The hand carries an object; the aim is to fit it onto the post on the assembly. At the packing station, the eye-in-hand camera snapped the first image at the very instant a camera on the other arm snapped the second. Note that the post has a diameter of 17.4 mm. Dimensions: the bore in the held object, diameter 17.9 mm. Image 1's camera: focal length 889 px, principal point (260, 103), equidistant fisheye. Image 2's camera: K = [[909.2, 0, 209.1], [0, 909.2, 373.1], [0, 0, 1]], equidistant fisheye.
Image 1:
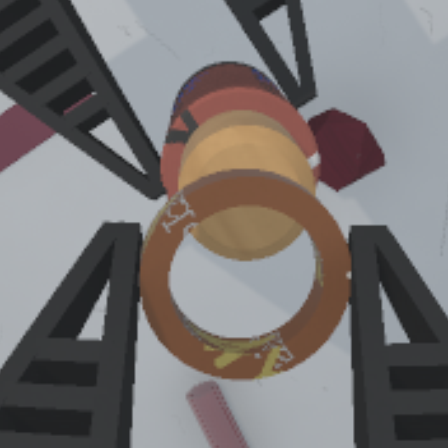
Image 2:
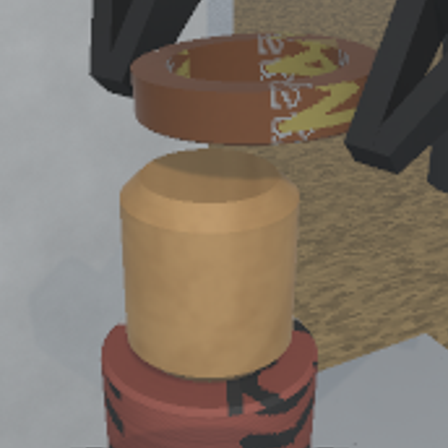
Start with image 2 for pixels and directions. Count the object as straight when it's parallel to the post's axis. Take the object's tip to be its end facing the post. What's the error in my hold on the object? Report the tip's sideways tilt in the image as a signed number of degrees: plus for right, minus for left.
3.3°

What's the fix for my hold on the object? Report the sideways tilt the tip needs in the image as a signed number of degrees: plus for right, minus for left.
-3.3°

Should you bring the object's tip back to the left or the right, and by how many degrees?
The left, 3.3°

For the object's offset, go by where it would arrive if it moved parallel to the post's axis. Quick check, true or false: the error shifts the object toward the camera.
False

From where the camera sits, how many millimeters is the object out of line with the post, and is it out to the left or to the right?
4.7 mm, to the right

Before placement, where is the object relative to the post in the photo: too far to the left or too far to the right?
It's too far to the right.

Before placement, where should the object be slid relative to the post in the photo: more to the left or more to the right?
It should be slid more to the left.

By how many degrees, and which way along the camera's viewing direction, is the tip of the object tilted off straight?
2.3° toward the camera
